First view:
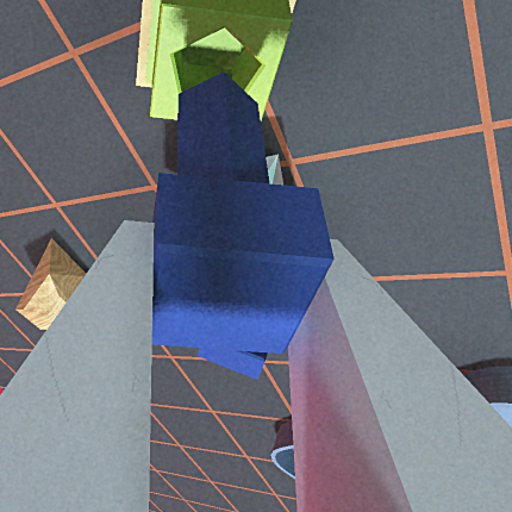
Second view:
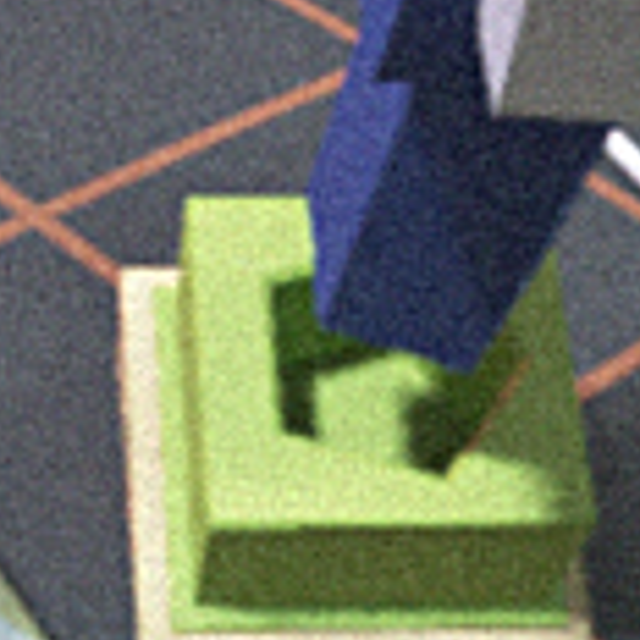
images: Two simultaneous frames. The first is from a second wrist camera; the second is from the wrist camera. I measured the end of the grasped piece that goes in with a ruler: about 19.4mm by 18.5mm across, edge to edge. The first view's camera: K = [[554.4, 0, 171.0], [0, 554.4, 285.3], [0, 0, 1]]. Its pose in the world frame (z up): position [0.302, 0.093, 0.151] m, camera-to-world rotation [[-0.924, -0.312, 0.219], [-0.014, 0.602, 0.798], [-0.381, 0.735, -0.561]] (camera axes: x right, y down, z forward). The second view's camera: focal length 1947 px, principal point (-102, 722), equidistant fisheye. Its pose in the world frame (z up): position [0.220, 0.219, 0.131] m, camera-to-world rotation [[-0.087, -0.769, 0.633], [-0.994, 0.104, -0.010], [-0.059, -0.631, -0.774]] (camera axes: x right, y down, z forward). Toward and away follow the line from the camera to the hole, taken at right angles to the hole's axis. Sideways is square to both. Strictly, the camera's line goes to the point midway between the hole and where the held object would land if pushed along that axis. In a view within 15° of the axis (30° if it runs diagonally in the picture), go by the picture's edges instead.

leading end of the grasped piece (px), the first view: (215, 110)
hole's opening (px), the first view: (215, 73)
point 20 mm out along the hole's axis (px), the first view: (217, 124)
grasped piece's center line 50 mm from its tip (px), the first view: (226, 266)
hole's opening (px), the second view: (389, 353)
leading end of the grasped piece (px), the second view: (415, 262)
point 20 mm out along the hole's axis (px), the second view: (432, 227)
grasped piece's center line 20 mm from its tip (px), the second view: (481, 115)
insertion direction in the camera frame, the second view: [0.06, 0.30, 0.95]
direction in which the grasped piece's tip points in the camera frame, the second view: [0.00, 0.30, 0.95]
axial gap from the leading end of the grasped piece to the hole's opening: 14.4 mm
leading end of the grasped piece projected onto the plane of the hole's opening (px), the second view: (386, 350)
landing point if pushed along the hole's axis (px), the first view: (214, 74)

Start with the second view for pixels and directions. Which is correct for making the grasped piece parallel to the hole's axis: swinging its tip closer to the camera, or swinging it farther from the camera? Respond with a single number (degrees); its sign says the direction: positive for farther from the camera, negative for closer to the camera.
1

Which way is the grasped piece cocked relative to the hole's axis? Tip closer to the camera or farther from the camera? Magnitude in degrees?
closer, 1°

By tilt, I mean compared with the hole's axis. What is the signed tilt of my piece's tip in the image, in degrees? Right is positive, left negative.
-3°

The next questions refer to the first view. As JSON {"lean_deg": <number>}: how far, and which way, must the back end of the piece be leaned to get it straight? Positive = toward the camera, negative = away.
{"lean_deg": -4}

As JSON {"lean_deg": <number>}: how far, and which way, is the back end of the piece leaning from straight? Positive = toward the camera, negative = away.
{"lean_deg": 4}
